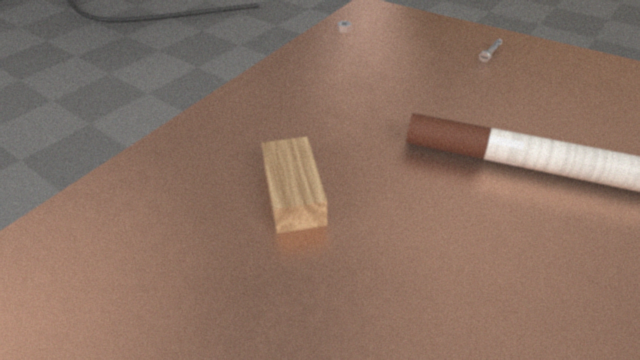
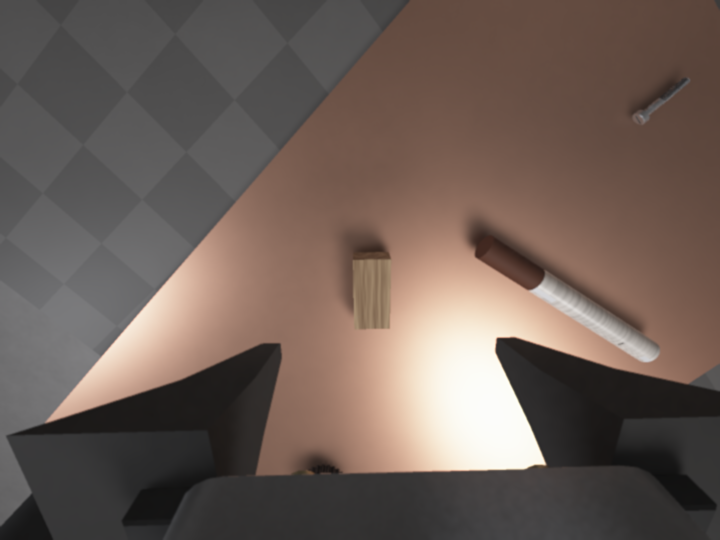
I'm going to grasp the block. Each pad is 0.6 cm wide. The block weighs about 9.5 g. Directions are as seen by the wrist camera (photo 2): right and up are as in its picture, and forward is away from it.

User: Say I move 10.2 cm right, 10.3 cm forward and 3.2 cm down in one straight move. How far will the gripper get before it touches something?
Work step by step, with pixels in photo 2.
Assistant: Path of the gripper's tip: (388, 346) to (544, 362)
Height above the table: 11.8 cm to 3.2 cm
Nothing is in the way.
Answer: All the way

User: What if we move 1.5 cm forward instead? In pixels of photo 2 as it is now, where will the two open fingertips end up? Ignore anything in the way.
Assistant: (291, 339) and (477, 334)

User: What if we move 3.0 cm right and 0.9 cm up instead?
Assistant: (381, 318) and (595, 313)
